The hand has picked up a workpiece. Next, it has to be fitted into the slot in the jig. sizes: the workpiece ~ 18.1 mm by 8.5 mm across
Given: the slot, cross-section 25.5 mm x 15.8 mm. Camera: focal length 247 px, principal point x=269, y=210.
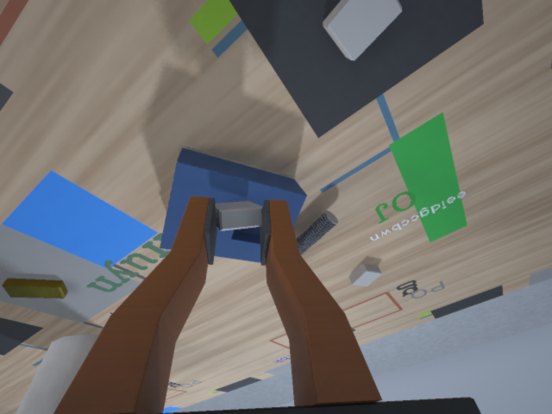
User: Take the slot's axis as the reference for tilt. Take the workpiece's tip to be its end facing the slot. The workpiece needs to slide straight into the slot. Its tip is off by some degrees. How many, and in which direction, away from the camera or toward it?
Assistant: 18 degrees, away from the camera.
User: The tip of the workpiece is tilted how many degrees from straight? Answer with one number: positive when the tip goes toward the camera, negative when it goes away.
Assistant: -18°
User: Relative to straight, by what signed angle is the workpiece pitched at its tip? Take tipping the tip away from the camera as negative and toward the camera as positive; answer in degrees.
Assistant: -18°
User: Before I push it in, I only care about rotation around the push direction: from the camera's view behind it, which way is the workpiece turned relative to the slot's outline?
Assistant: Counterclockwise
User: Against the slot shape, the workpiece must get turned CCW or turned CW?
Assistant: CW
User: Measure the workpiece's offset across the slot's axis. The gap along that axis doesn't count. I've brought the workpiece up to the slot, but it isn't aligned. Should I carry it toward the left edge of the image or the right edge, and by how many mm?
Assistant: The right edge, 11 mm
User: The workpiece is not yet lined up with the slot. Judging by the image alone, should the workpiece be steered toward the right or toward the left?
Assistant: Toward the right
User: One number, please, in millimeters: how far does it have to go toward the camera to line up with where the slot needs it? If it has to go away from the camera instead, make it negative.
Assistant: -18 mm
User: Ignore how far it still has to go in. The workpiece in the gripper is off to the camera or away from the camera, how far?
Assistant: To the camera, 18 mm.
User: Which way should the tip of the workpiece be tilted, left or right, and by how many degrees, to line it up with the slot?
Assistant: Right, 12 degrees
